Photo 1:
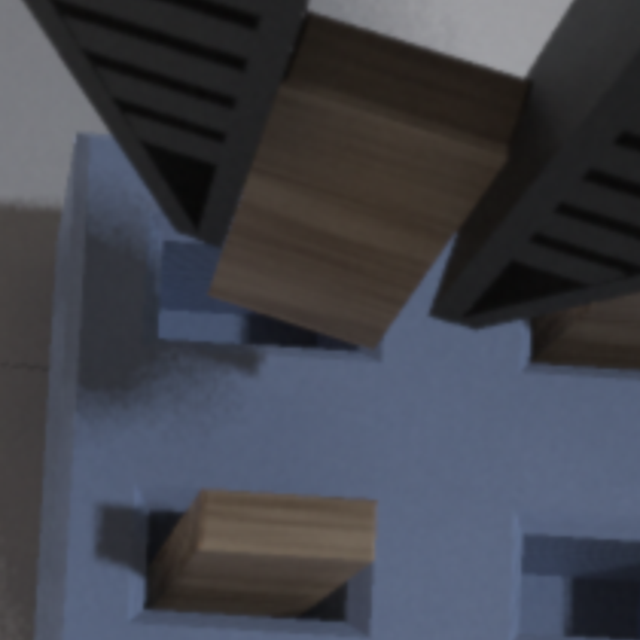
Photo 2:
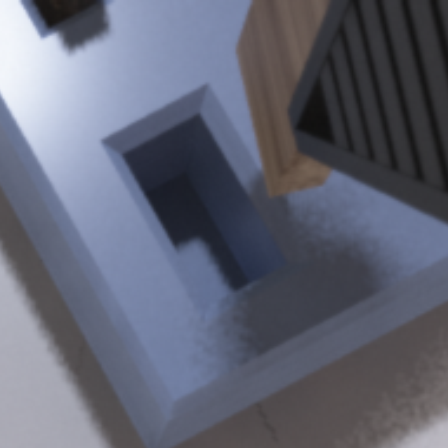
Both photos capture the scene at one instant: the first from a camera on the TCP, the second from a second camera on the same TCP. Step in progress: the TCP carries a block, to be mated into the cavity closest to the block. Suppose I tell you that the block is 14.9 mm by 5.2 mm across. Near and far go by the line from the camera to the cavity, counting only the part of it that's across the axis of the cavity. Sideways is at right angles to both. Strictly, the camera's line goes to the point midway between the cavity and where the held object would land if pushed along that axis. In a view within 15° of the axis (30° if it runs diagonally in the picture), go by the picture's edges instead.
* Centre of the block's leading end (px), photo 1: (299, 296)
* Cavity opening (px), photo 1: (265, 286)
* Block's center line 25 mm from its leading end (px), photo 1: (399, 96)
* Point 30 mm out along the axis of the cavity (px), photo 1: (387, 62)
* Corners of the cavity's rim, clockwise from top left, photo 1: (166, 230), (368, 244), (364, 343), (161, 329)
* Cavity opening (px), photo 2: (206, 201)
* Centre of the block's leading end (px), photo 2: (277, 119)
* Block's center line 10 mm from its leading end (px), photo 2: (304, 62)
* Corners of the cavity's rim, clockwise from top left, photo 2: (122, 146), (201, 104), (291, 256), (210, 300)
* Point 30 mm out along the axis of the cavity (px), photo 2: (260, 24)
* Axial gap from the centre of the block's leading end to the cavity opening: 10.4 mm
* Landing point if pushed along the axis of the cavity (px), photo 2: (257, 171)
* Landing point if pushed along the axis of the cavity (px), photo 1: (265, 352)
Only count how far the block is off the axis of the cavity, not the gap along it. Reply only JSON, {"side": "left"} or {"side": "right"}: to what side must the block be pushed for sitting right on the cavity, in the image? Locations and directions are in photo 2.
{"side": "left"}
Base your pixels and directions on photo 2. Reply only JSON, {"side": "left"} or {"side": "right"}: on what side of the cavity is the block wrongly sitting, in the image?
{"side": "right"}
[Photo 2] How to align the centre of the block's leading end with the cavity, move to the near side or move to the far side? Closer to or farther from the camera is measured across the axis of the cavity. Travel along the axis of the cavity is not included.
Near side
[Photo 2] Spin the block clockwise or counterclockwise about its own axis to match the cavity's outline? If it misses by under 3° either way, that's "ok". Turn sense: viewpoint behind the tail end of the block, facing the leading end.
Counterclockwise
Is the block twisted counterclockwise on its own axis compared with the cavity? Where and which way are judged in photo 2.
No
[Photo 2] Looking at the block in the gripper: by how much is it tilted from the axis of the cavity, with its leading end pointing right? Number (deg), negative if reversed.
-2
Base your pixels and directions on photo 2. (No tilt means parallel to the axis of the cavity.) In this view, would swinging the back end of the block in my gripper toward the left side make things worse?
No
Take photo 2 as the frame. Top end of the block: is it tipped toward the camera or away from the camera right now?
toward
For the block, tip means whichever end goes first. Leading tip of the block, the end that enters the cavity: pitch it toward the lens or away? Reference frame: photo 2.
Toward the lens
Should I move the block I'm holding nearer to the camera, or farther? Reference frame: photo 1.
I should move it farther.
